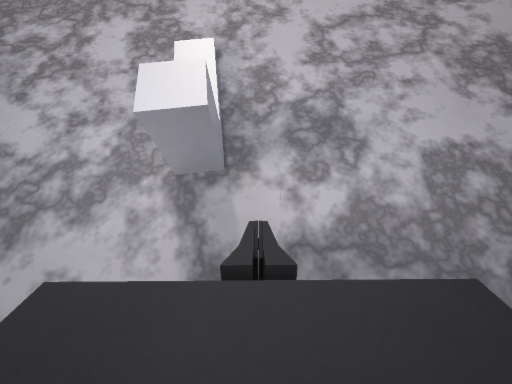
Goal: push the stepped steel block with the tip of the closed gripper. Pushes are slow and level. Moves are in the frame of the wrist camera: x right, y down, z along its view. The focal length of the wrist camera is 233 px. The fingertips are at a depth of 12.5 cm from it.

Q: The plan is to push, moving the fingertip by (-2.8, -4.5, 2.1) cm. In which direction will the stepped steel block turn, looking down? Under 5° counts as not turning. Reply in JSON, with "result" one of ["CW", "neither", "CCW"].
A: {"result": "neither"}

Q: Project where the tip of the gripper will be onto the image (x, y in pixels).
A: (212, 154)

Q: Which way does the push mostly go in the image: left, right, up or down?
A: up
